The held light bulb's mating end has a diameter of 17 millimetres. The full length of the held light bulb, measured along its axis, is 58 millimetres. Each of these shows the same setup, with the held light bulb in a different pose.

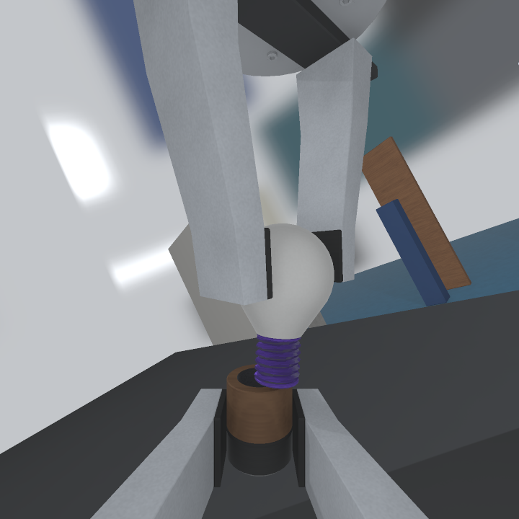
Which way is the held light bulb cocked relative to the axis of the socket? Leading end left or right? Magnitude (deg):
3 degrees left
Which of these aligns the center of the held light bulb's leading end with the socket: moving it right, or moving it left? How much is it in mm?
6.6 mm left
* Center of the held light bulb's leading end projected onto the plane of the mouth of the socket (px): (276, 386)

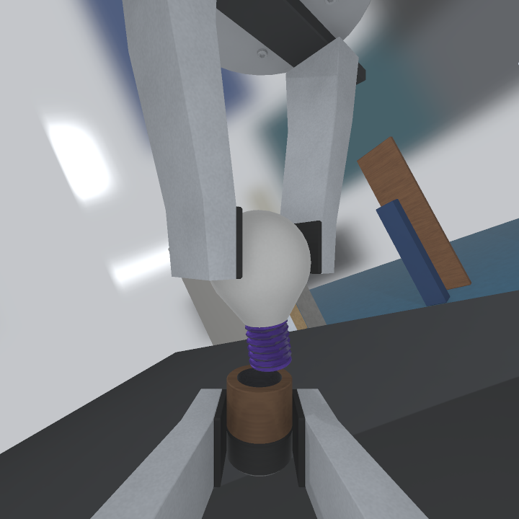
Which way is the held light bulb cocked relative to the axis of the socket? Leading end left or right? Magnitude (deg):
7 degrees right
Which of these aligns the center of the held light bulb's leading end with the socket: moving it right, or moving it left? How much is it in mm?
4.5 mm left
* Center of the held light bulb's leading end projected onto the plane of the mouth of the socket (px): (270, 380)

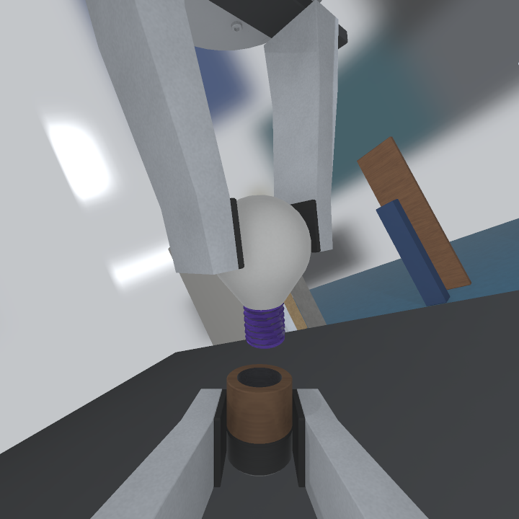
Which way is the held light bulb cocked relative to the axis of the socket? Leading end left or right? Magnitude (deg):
3 degrees right
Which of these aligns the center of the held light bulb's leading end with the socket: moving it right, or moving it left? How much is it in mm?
2.4 mm left
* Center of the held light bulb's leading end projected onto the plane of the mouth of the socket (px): (265, 372)

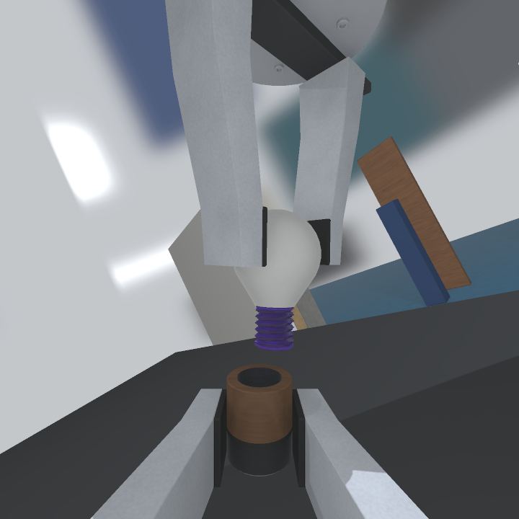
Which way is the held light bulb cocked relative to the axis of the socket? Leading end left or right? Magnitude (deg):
1 degree left
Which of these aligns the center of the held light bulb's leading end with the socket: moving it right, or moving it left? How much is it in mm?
6.0 mm left
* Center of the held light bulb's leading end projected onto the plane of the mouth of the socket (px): (273, 370)

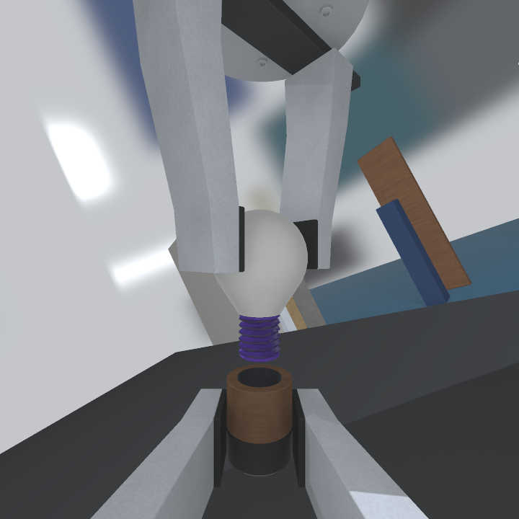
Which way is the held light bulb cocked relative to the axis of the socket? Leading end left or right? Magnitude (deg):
0 degrees
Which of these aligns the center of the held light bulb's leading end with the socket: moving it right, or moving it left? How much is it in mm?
0.0 mm
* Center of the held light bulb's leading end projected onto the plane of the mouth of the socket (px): (259, 376)
